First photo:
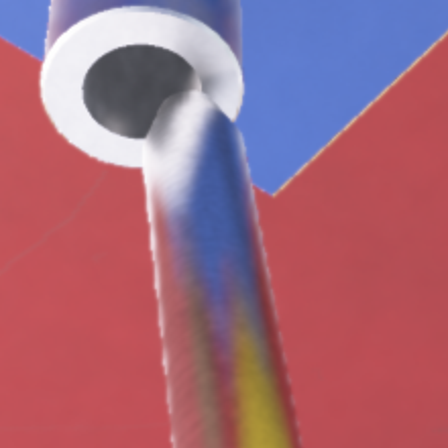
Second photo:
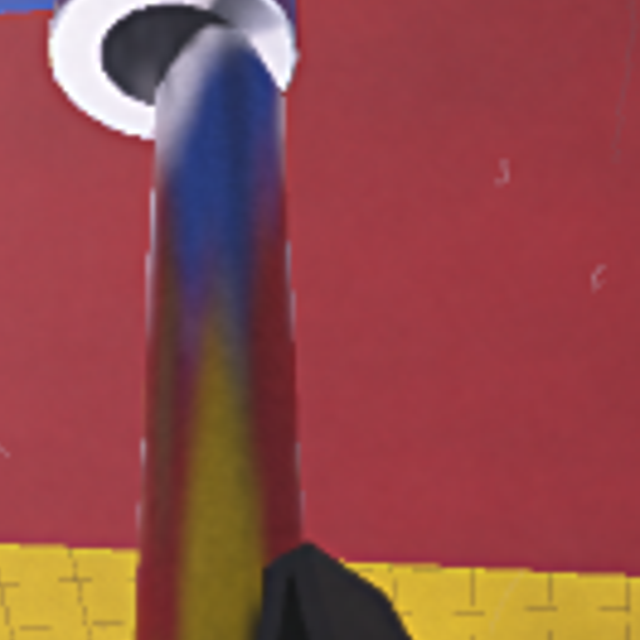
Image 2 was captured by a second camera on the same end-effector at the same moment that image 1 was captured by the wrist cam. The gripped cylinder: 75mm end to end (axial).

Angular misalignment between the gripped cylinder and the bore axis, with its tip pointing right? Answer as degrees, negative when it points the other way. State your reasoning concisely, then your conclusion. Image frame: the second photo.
Tip at [218, 55]
50 mm back along its center line: [221, 569]
If it were straight, that would be at [194, 617]
The difference has a component of 23.6 px right
At about 16.06 px/mm, that's 23.6 / 16.06 = 1.5 mm
Its back end leans asin(1.5 / 50) = 2° that way, so its tip points left
Answer: -2
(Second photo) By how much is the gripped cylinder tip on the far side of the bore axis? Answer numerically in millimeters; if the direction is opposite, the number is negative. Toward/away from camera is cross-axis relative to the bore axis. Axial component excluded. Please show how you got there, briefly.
The second photo: tip at [218, 55], bore at [172, 56]
The first photo: tip at [187, 115], bore at [141, 93]
Let g be the gap along the axis, d the offset away from the second photo's camera, and s the offset to the right in the second photo
s ≈ 3.9 mm
In the second photo it looks -0.3 mm out along the axis: 0.7 g + 0.71 d - 0.01 s = -0.3
In the first photo it looks 4.9 mm across the axis (right is positive): -0.7 d + 0.71 s = 4.9
Solving: g = 2.7 mm, d = -3.0 mm
Answer: -3.0
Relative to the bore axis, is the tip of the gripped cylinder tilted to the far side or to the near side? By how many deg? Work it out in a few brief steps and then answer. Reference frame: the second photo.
If it were straight, the gripped cylinder would be seen about 44° from end-on
It's seen about 39° from end-on
Its back end leans 44 - 39 = 5° to the near side, so its tip points to the far side
Answer: far side, 5°
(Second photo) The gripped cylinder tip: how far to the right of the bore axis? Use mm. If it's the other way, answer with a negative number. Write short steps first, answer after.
Tip at [218, 55], bore at [172, 56]
Gap along the axis ≈ 2.7 mm
Pushed straight in, it lands at [219, 33]
Its miss has a component of 45.5 px right
Scale that way ≈ 11.71 px/mm
Offset = 45.5 / 11.71 = 3.9 mm
Answer: 3.9
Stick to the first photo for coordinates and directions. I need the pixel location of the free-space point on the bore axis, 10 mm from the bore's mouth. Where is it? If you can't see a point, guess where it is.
[139, 154]
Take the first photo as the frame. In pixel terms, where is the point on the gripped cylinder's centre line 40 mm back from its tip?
[229, 393]
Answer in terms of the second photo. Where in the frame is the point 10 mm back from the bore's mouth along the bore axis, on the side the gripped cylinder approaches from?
[166, 143]
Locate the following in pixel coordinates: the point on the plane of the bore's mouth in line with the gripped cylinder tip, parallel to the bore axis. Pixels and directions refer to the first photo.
[188, 99]
